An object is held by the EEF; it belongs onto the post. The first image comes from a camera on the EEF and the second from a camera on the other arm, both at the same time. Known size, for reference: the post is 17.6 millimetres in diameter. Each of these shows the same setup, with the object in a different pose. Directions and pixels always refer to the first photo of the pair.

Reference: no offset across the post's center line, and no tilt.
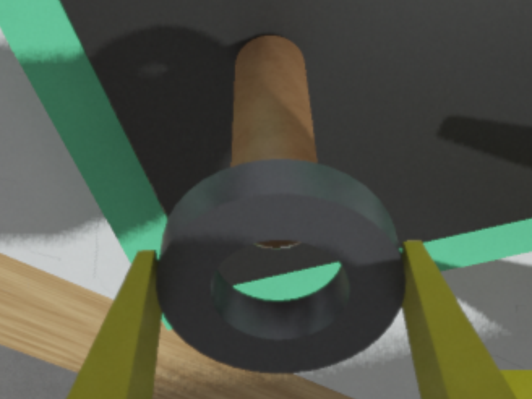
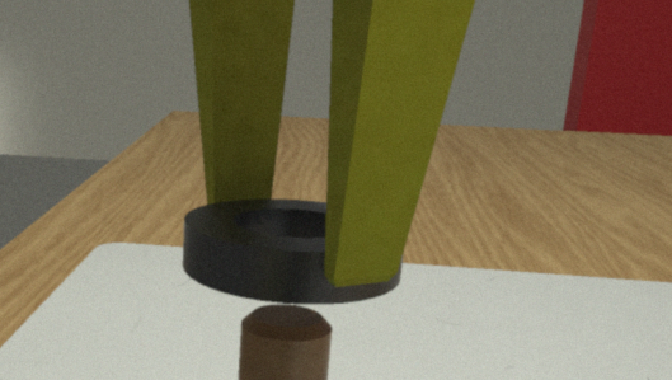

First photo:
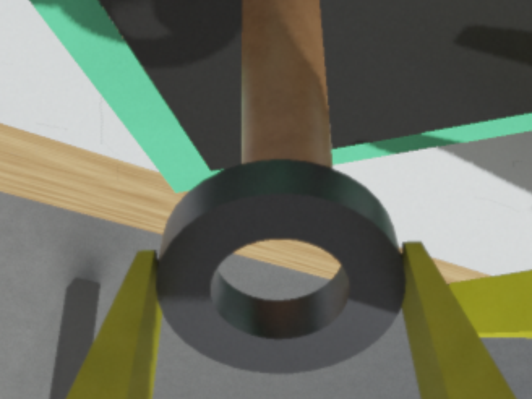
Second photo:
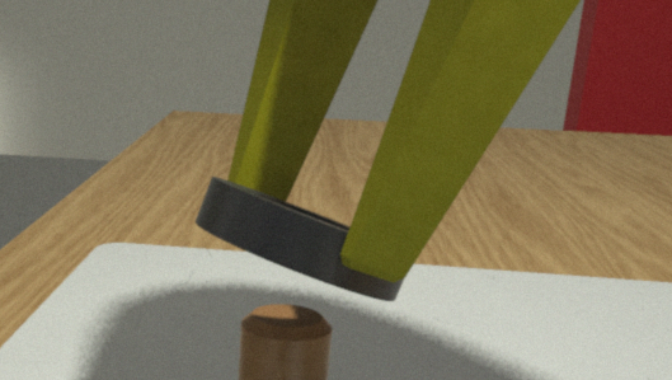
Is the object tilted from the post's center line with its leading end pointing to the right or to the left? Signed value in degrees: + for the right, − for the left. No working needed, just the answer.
-1
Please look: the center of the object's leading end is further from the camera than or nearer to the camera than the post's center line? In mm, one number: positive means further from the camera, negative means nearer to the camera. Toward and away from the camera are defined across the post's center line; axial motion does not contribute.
-2.1
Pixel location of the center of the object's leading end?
[278, 253]
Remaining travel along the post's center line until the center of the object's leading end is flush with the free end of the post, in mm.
10.2 mm

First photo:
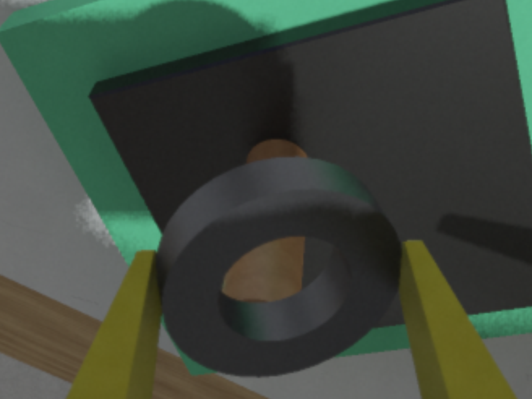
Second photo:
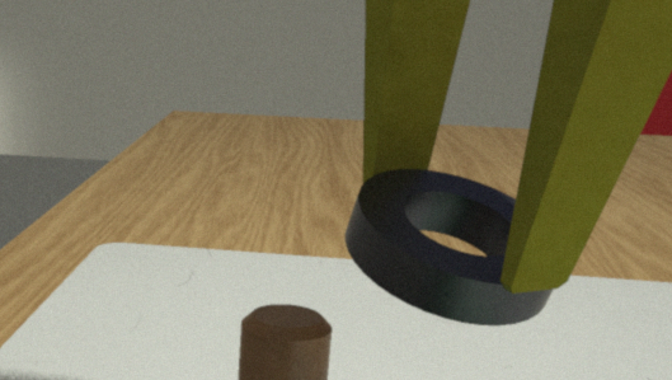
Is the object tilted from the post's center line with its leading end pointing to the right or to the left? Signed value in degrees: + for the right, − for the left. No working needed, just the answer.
-19
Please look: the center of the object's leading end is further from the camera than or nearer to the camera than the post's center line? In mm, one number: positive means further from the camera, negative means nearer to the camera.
-32.7
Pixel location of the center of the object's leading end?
[271, 254]
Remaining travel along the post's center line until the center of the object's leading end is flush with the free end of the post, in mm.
9.4 mm

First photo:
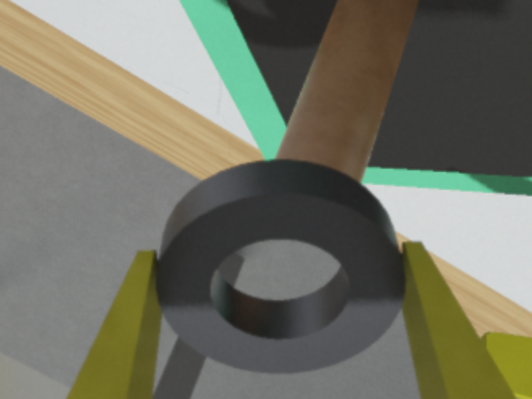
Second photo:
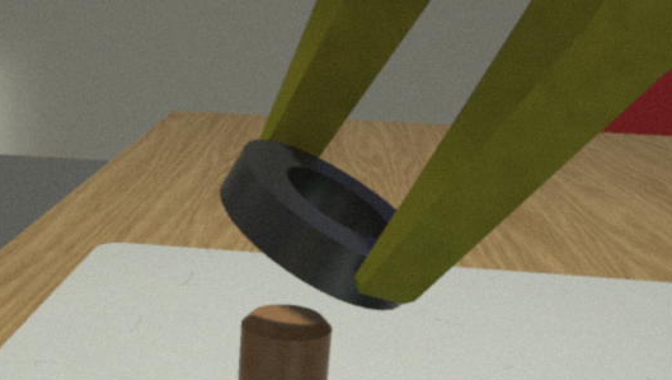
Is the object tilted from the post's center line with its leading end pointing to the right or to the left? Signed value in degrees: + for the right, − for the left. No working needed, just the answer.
-15
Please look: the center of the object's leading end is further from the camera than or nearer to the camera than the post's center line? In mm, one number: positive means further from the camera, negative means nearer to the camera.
-4.6
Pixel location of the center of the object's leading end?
[278, 253]
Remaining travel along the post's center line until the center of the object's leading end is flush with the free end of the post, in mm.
14.1 mm

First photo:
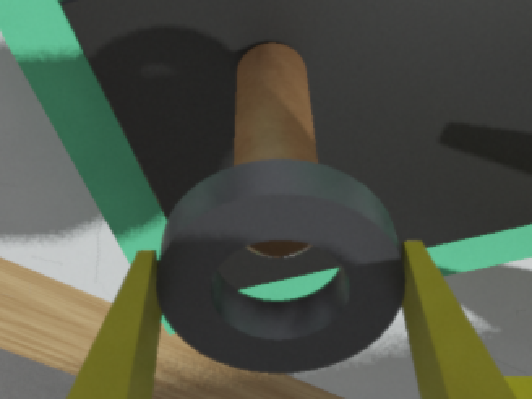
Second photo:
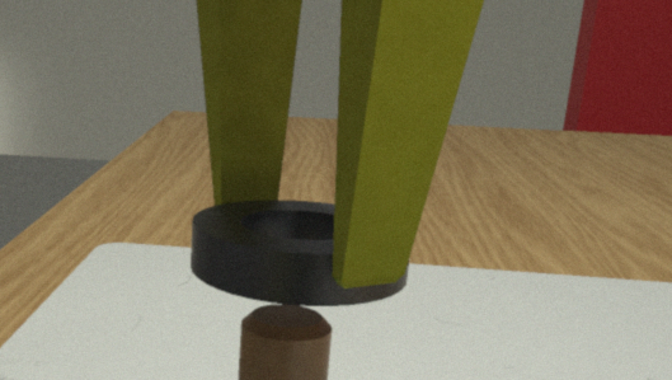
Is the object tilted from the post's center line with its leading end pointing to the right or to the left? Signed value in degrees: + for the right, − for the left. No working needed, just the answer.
0
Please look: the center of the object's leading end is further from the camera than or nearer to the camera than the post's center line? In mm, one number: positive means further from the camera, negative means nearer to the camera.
-1.8
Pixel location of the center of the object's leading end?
[277, 253]
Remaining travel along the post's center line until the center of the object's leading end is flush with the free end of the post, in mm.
8.5 mm

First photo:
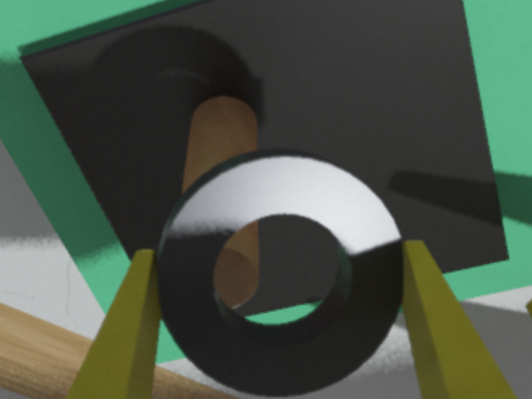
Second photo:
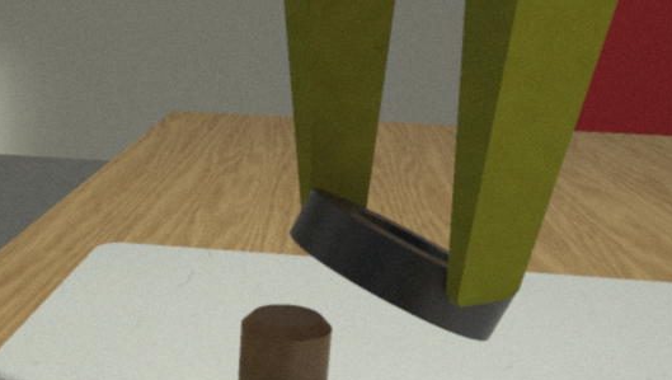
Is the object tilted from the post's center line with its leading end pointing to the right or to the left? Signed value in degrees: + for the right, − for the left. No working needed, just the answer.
-6
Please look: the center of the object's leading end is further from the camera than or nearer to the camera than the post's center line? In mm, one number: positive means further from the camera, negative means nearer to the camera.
-14.4
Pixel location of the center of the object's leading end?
[274, 262]
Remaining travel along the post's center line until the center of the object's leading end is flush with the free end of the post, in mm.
8.5 mm
